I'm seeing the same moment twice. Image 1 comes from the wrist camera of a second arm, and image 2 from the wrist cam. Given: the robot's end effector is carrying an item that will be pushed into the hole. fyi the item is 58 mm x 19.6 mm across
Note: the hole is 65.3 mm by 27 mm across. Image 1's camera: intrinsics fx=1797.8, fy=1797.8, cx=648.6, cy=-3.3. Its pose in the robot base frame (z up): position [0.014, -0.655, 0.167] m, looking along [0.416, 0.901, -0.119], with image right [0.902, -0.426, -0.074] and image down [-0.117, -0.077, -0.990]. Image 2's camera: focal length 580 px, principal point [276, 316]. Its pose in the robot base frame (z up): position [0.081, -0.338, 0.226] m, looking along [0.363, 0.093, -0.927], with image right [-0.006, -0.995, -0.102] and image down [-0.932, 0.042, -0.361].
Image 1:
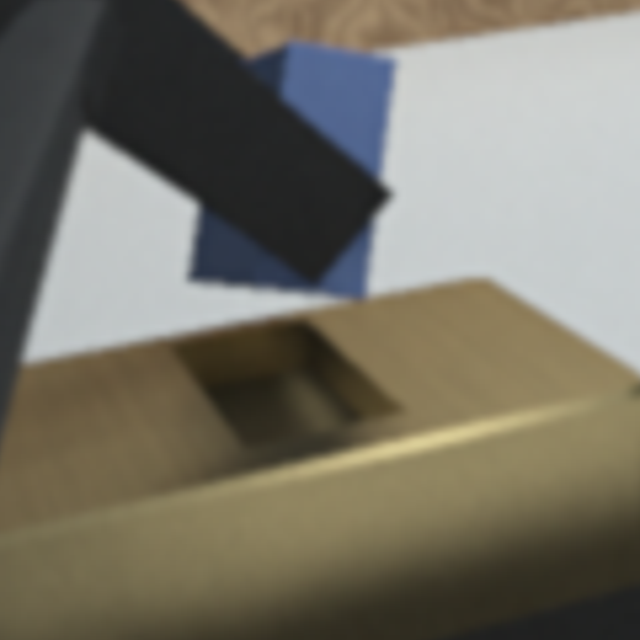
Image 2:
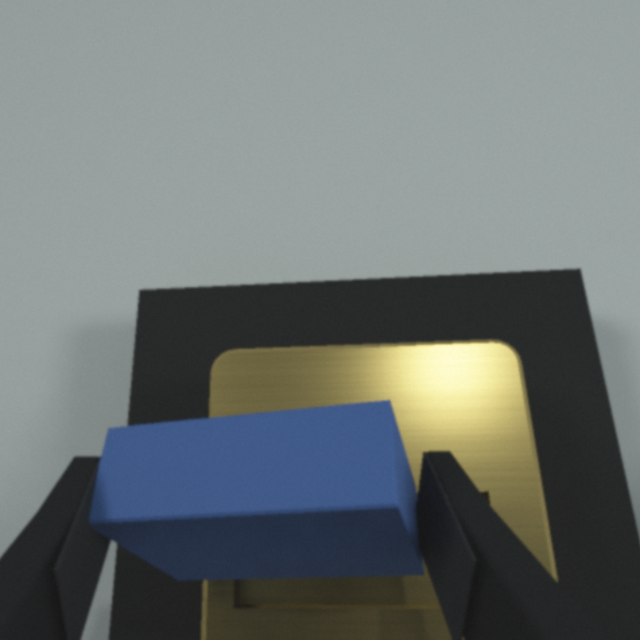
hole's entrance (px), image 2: [362, 549]
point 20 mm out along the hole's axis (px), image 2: [366, 550]
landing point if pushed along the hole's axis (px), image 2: [299, 535]
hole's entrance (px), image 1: [278, 375]
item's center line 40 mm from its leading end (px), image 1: [299, 78]
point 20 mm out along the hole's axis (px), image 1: [267, 266]
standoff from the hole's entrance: 11.2 mm
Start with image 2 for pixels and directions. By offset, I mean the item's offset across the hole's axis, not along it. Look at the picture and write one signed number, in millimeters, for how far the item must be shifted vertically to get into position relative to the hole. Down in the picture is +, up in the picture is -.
+3.3 mm
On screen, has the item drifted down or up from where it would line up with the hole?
Up
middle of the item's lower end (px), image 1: [270, 291]
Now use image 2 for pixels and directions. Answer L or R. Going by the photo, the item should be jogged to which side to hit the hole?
R
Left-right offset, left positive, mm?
15.9 mm
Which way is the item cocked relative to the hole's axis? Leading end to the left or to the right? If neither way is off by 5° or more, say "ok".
right
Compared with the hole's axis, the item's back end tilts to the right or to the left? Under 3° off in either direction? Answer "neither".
left
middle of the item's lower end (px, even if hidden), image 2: [296, 534]
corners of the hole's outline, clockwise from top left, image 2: [235, 494], [488, 491], [504, 609], [233, 608]
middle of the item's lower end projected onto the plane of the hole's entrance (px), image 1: [276, 349]
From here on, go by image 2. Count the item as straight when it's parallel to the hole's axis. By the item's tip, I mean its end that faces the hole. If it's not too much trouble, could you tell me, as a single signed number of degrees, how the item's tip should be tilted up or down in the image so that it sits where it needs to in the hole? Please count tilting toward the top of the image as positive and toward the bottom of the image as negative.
+16.4°
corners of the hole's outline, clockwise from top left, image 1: [167, 344], [306, 317], [407, 412], [244, 448]
